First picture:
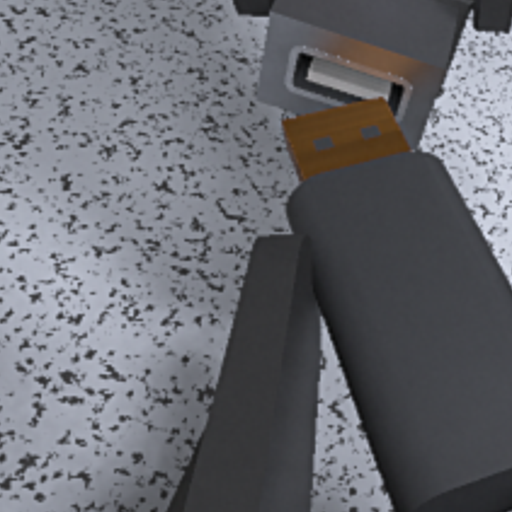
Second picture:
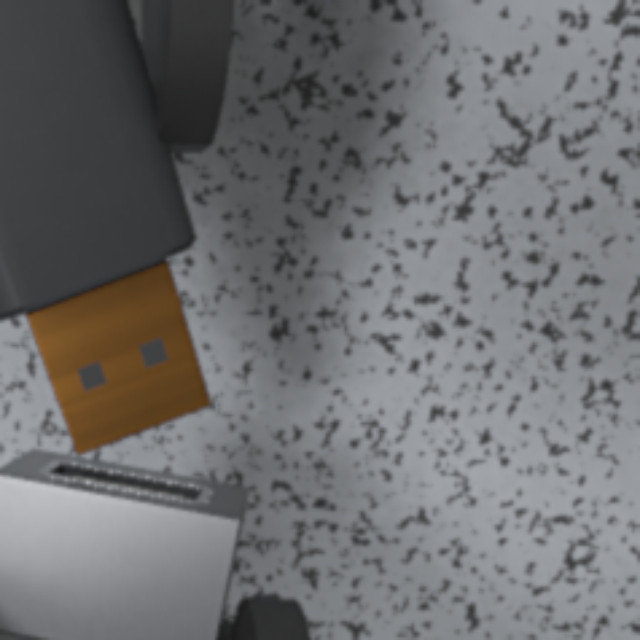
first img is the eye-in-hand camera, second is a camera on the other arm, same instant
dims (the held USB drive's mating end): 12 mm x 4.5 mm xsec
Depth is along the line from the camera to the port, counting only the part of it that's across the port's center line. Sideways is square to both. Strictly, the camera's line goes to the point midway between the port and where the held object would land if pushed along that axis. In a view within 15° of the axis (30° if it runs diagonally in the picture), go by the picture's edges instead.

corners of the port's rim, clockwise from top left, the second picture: (46, 473), (62, 462), (203, 488), (196, 501)
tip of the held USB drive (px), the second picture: (142, 428)
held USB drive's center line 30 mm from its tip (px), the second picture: (10, 36)
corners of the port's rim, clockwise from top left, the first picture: (298, 50), (406, 85), (395, 119), (291, 86)
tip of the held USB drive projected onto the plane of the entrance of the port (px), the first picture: (341, 99)

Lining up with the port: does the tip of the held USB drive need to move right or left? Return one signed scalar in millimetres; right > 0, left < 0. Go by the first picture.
0.2

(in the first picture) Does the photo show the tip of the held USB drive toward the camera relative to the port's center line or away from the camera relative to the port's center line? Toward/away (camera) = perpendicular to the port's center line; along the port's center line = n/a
away

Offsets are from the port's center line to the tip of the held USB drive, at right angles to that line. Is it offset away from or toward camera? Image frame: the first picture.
Away
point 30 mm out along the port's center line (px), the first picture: (286, 276)
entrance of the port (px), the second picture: (126, 481)

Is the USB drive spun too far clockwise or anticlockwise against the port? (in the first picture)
anticlockwise

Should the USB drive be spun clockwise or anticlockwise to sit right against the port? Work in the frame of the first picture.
clockwise
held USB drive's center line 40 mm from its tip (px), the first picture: (462, 402)

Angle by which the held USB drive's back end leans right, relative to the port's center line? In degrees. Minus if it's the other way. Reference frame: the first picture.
26
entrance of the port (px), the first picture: (348, 85)

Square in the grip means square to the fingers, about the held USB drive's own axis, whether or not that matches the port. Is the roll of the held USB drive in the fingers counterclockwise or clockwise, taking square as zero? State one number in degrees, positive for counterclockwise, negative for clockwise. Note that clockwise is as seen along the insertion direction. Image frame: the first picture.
1
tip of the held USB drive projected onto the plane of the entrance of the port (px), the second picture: (134, 476)
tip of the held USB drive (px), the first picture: (334, 121)
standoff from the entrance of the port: 4.2 mm

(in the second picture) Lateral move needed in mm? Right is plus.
-0.6 mm

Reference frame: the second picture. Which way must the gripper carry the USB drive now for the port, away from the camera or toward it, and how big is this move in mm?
Toward the camera, 2.2 mm.

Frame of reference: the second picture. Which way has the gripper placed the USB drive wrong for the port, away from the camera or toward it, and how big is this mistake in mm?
Away from the camera, 2.2 mm.
